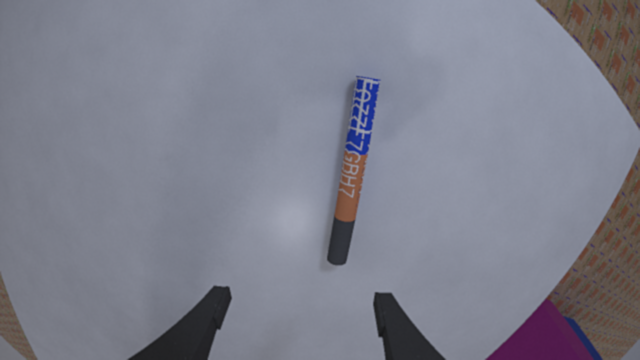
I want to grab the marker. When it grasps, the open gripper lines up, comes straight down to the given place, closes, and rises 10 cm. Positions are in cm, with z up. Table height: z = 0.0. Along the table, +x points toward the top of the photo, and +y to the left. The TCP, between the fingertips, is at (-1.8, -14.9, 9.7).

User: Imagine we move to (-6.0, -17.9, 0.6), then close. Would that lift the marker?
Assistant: Yes.
